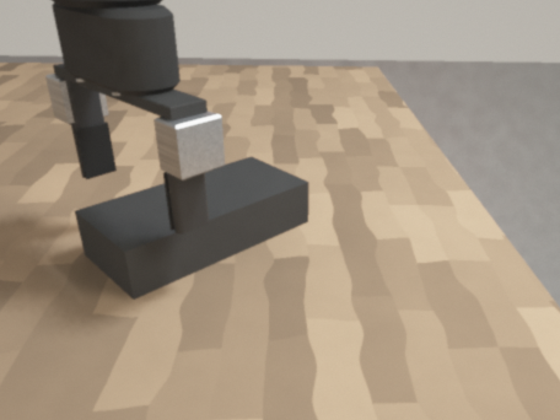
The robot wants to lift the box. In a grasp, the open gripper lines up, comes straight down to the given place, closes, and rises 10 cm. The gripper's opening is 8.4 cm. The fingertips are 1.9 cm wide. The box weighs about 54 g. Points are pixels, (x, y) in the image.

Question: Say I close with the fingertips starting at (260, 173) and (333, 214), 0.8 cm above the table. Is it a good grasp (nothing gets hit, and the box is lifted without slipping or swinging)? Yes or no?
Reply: No
